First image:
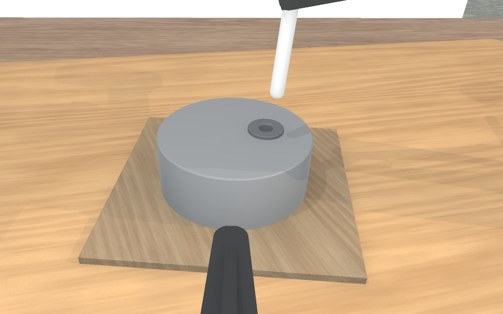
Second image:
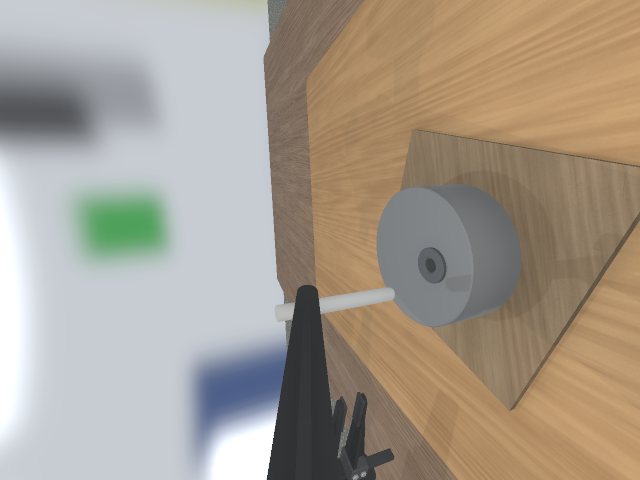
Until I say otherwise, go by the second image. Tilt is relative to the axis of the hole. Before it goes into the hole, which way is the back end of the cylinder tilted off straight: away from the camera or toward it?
The back end is tilted 7° toward the camera.
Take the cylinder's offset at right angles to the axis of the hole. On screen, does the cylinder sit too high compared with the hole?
No
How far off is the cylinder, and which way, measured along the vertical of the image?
11.4 mm toward the bottom
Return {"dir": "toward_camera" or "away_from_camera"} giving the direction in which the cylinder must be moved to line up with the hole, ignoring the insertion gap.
{"dir": "toward_camera"}
